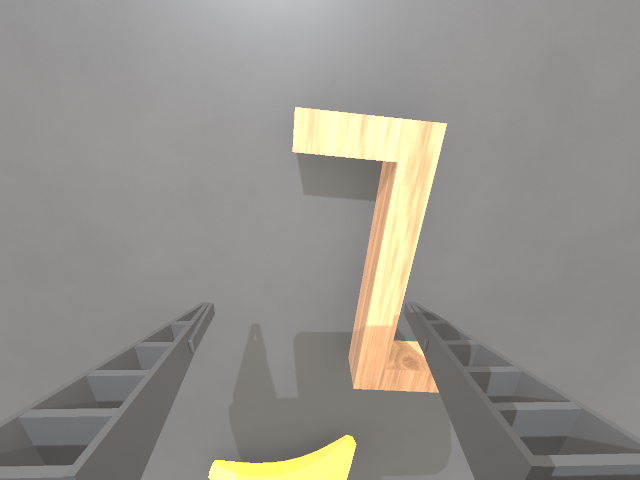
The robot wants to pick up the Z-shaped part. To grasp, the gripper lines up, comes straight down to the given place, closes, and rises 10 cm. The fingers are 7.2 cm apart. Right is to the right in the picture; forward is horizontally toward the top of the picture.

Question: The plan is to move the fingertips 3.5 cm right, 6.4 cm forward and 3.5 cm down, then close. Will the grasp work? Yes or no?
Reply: No

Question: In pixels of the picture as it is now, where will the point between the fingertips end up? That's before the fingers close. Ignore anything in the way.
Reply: [394, 125]
